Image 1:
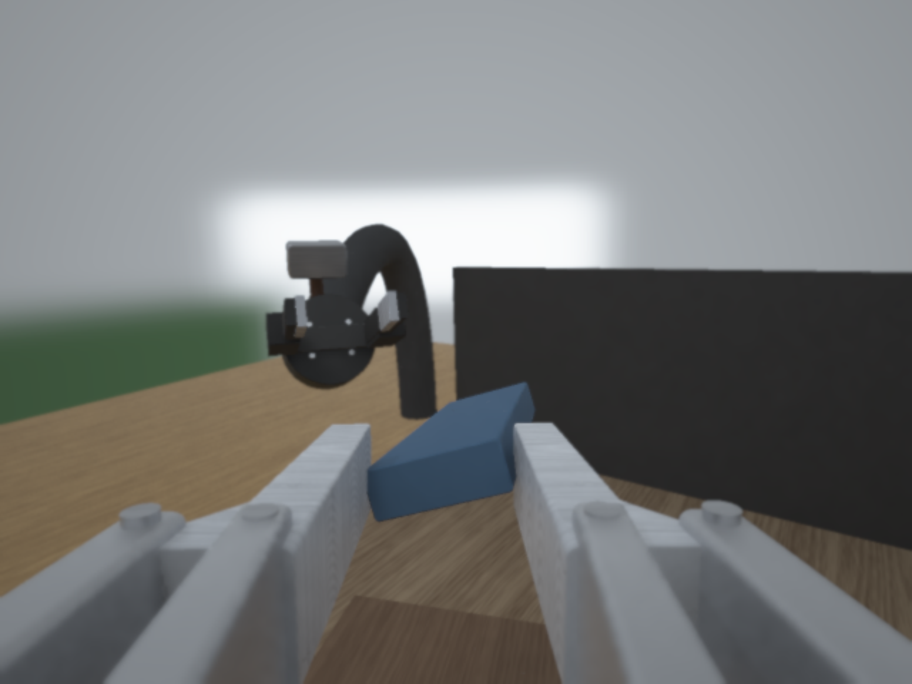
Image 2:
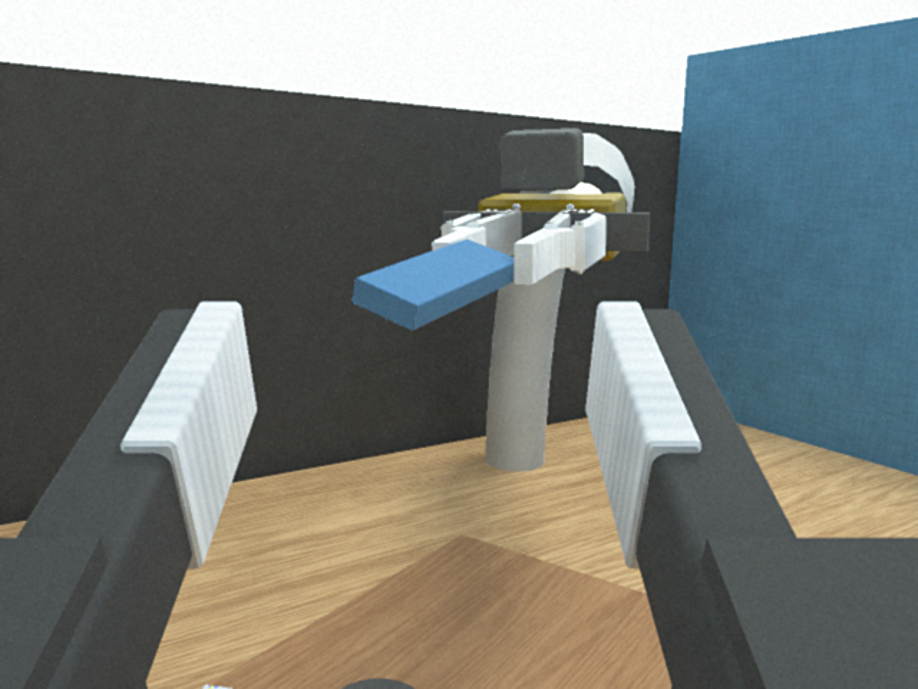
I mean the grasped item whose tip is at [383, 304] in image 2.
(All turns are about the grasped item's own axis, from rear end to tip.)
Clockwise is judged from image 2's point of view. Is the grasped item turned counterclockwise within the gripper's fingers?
No
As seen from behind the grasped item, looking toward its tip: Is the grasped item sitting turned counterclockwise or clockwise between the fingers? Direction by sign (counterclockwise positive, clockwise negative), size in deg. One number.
16.5
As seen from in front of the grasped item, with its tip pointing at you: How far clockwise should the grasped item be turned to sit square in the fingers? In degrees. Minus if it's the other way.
-16.5
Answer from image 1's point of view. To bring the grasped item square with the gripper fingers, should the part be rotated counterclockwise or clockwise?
Clockwise
